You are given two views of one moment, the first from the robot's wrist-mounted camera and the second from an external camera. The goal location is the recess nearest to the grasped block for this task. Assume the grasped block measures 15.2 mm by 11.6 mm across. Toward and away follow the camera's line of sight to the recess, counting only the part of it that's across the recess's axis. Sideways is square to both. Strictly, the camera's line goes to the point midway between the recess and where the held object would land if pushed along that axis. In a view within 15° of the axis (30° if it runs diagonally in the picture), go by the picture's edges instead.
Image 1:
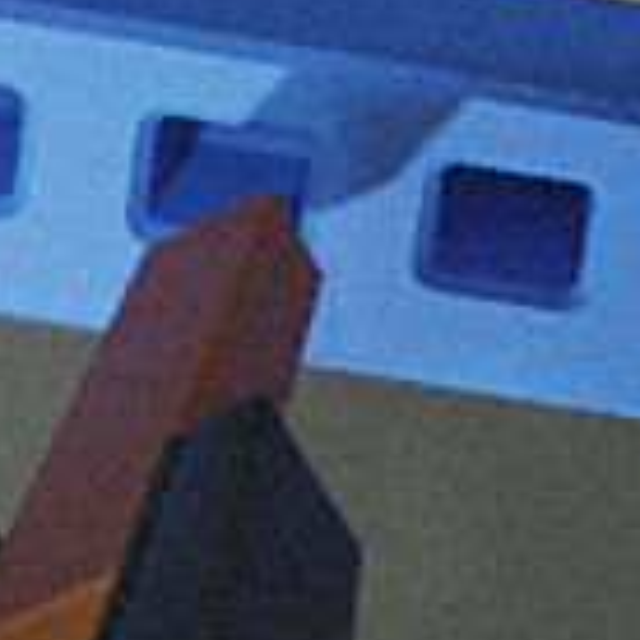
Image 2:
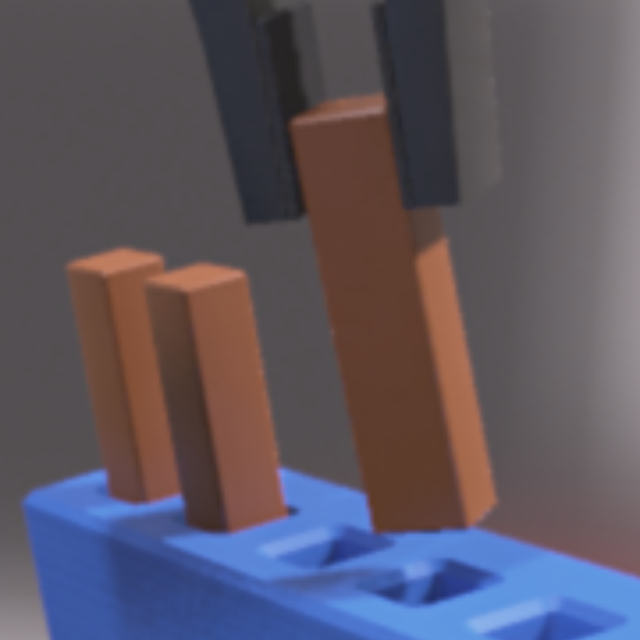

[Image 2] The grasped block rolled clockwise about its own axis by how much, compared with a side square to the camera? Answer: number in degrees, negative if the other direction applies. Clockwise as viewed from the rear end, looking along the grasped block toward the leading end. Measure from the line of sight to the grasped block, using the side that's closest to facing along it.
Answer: 25
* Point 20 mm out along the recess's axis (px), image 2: (406, 448)
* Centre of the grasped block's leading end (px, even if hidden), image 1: (234, 263)
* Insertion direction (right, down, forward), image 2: [0.21, 0.95, 0.23]
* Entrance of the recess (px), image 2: (428, 582)
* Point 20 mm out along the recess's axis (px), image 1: (185, 286)
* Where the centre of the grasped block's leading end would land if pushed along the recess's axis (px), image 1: (248, 227)
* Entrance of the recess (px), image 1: (225, 187)
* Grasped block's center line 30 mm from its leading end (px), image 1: (172, 427)
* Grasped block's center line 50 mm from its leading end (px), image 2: (368, 185)

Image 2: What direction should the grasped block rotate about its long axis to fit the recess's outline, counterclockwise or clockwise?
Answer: Clockwise
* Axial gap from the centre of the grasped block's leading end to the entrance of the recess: 7.6 mm

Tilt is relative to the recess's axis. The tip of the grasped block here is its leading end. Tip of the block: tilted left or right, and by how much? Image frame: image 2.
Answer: Right by 2°

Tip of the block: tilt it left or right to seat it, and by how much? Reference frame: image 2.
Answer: Left by 2°
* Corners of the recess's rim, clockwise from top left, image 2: (361, 583), (437, 560), (497, 580), (419, 604)

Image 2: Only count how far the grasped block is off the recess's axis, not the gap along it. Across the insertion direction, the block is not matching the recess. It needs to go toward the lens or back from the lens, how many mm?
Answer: Toward the lens, 4.5 mm.

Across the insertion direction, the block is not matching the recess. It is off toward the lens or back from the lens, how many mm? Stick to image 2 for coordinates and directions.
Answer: Back from the lens, 4.5 mm.
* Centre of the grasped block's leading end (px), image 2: (434, 521)
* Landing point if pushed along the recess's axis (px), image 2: (442, 570)
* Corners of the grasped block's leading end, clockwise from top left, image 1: (148, 250), (270, 191), (320, 276), (199, 333)

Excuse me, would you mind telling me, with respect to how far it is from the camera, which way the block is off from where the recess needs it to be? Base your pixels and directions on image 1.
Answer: Too far from the camera

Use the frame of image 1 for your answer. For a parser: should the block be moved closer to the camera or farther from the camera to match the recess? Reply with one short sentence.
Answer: It should be moved closer to the camera.

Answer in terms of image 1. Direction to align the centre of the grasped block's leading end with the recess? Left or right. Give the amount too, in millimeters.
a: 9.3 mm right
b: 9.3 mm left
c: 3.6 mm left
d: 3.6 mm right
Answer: c

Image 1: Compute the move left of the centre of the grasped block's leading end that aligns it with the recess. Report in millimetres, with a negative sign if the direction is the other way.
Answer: 3.6
